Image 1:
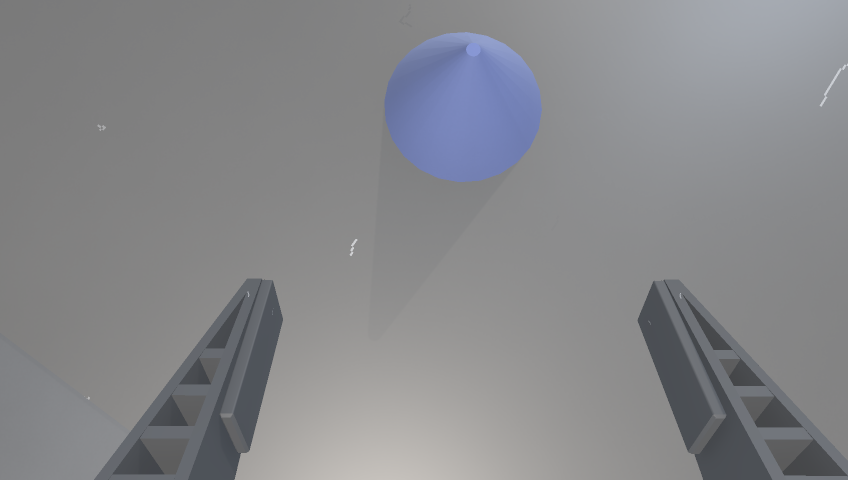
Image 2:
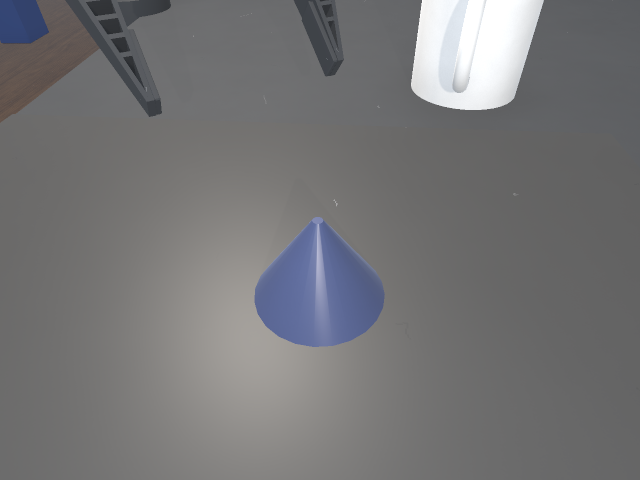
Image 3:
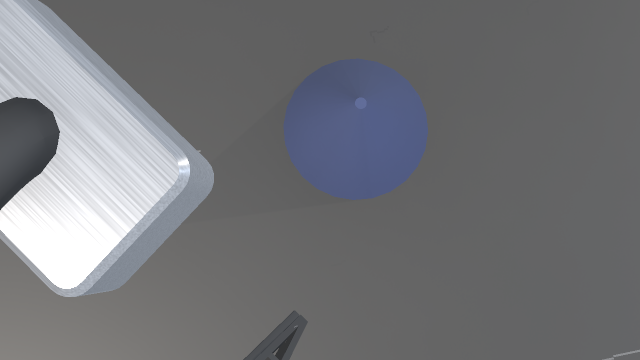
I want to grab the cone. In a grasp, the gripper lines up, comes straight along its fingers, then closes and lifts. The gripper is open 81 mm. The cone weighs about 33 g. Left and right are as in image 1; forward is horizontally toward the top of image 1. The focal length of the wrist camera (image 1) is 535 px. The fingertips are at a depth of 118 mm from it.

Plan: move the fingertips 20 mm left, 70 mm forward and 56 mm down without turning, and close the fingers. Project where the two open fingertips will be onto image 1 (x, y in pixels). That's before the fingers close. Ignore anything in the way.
(271, 100) and (507, 101)

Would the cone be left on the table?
Yes

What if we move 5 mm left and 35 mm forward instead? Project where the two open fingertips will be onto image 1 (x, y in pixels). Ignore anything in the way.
(262, 148) and (613, 149)

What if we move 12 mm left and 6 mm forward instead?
(226, 273) and (589, 274)

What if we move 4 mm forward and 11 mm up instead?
(264, 277) and (666, 278)
